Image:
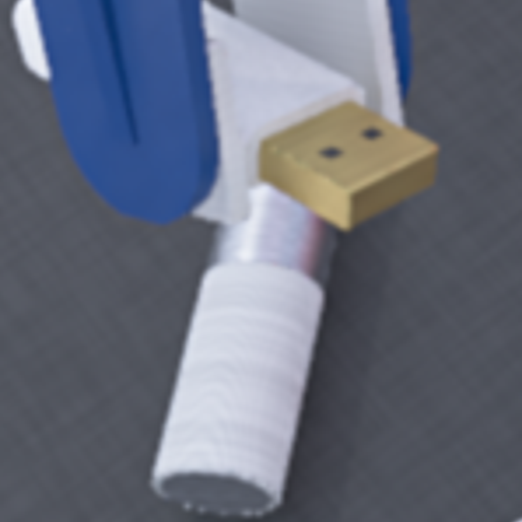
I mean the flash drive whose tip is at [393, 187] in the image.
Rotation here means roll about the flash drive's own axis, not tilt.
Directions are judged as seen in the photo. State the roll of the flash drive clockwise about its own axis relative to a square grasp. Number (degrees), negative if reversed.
+1
